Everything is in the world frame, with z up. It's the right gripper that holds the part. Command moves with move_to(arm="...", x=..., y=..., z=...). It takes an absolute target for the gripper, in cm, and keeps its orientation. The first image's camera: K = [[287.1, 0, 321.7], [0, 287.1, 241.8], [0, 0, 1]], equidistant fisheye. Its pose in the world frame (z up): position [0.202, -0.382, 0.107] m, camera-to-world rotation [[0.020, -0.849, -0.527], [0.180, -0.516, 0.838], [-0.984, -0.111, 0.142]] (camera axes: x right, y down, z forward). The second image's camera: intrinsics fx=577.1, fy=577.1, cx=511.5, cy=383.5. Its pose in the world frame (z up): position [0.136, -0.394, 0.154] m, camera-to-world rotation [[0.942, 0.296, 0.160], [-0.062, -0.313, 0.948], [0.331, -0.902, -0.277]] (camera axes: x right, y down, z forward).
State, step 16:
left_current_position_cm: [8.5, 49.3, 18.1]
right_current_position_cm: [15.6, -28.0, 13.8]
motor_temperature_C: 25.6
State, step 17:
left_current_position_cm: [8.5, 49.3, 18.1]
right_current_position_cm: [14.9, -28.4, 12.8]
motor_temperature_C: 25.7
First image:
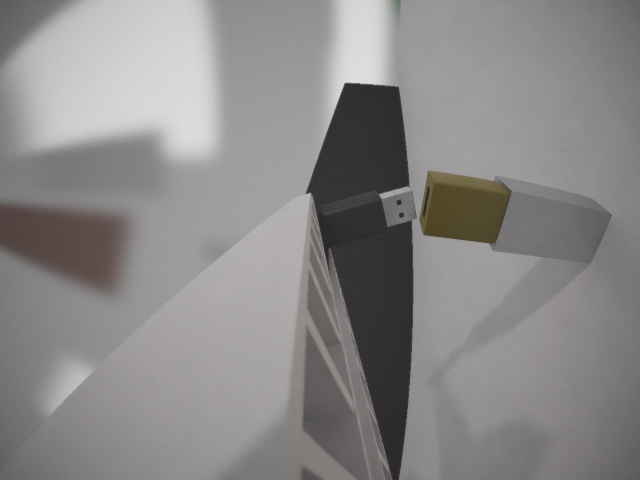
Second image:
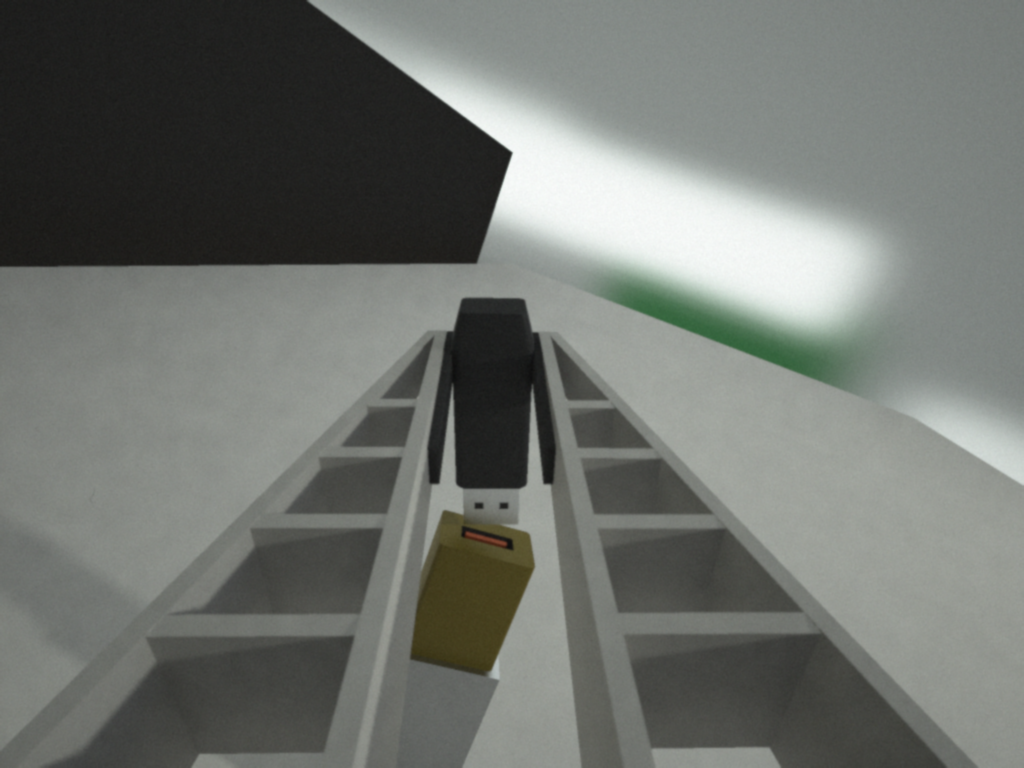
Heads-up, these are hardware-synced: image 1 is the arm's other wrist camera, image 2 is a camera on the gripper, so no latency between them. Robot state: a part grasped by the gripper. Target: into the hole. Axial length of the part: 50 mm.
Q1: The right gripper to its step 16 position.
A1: move_to(arm="right", x=15.6, y=-28.0, z=13.8)

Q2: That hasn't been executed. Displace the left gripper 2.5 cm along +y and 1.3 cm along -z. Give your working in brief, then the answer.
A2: Now at [8.5, 49.3, 18.1]
Move by [0.0, 2.5, -1.3]
x: 8.5 + 0.0 = 8.5
y: 49.3 + 2.5 = 51.8
z: 18.1 - 1.3 = 16.8
Answer: move_to(arm="left", x=8.5, y=51.8, z=16.8)

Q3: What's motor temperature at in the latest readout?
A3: 25.7 C
